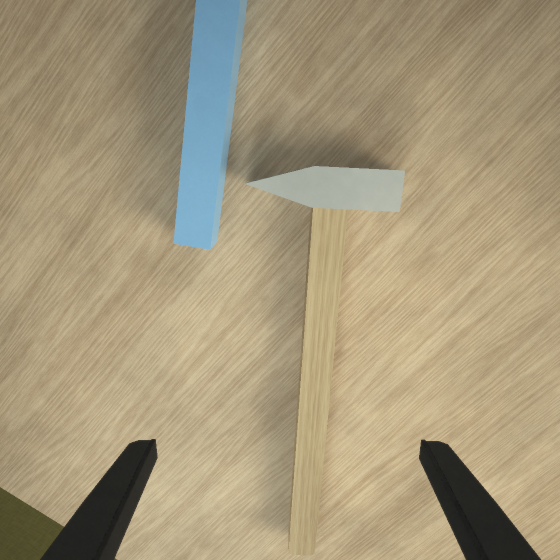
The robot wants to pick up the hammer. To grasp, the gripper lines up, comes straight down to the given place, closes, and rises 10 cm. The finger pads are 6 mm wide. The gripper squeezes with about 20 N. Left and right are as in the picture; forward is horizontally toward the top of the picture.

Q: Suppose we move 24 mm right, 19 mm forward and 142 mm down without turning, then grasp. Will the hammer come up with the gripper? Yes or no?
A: Yes

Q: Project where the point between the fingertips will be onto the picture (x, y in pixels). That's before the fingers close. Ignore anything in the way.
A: [326, 250]

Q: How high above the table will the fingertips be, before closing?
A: 7 mm
